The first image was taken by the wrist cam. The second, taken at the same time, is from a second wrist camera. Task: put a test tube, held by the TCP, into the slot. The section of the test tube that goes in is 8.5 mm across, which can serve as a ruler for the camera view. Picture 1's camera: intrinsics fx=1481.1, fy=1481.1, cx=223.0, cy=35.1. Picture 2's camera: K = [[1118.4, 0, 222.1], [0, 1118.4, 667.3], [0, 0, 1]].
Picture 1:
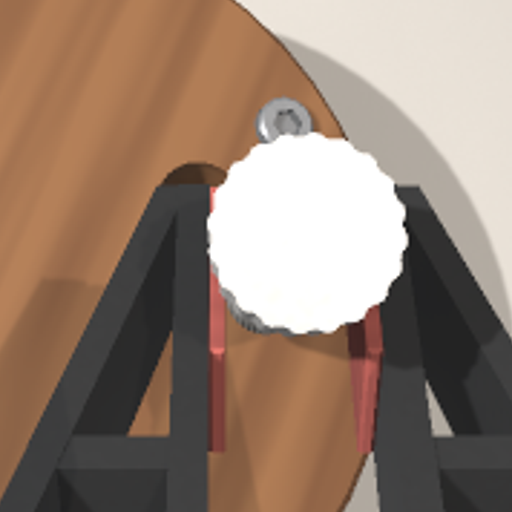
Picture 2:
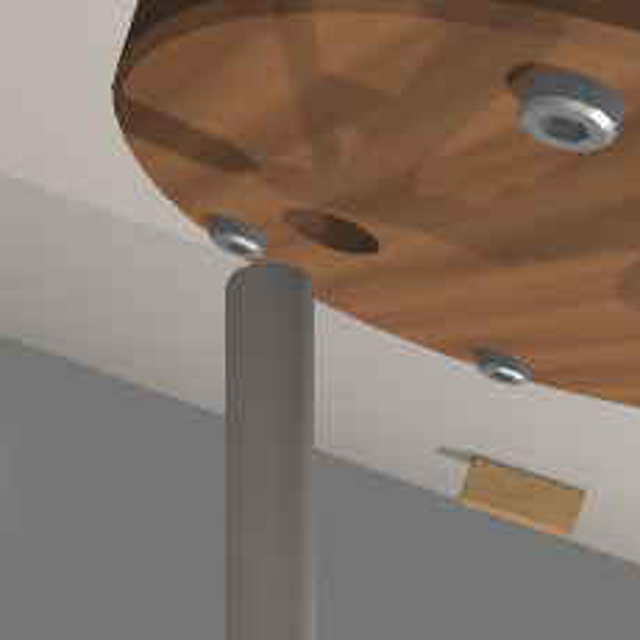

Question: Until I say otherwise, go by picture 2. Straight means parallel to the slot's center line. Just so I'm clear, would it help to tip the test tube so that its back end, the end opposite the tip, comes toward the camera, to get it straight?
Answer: No
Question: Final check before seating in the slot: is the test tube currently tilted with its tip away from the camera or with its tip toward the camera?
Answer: It is tilted with its tip 10° away from the camera.
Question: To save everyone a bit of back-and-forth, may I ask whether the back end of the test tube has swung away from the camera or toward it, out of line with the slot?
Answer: Toward
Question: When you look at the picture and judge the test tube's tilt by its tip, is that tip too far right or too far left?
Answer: The tip is too far left.
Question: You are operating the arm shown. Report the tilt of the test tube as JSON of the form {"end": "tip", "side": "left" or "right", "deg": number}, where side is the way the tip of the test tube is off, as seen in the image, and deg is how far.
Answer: {"end": "tip", "side": "left", "deg": 19}
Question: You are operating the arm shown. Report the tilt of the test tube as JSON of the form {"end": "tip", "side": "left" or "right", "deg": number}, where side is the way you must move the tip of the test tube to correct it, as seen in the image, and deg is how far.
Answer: {"end": "tip", "side": "right", "deg": 19}
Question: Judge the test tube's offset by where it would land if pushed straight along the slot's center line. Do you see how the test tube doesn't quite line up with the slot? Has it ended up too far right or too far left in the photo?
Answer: It's ended up too far left.
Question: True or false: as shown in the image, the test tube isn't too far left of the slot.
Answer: False
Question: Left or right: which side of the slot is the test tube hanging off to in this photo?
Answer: left
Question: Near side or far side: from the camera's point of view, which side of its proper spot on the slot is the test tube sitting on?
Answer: Near side
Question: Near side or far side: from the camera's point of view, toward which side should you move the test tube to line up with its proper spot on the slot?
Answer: Far side
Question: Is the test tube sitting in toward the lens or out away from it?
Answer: in
